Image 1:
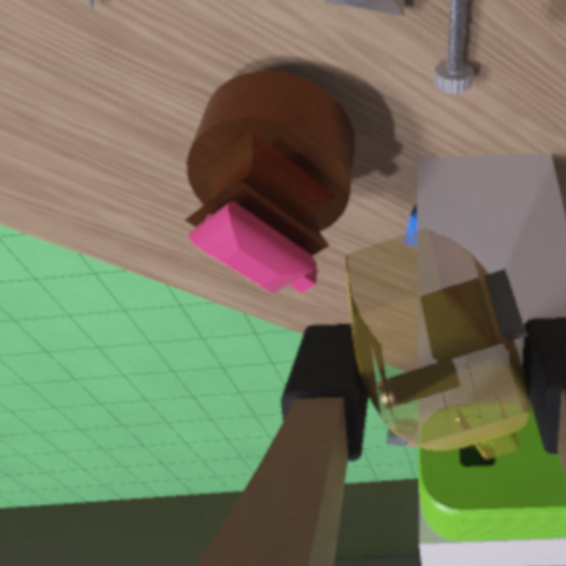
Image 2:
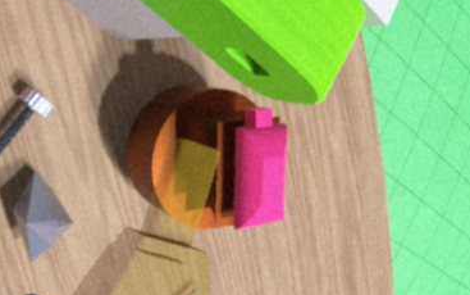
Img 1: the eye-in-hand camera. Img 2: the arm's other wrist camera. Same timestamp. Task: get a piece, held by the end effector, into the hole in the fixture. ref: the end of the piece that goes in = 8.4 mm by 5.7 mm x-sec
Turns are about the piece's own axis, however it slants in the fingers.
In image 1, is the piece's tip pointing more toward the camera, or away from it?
Away
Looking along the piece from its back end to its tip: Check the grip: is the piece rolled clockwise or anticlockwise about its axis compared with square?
Anticlockwise
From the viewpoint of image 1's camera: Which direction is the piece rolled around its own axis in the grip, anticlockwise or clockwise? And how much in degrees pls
Anticlockwise, 9°
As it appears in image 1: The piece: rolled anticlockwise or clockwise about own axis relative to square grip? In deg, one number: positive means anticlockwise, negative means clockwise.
+9
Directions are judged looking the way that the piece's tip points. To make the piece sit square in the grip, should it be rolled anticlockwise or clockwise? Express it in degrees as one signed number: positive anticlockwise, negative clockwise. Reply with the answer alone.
-9
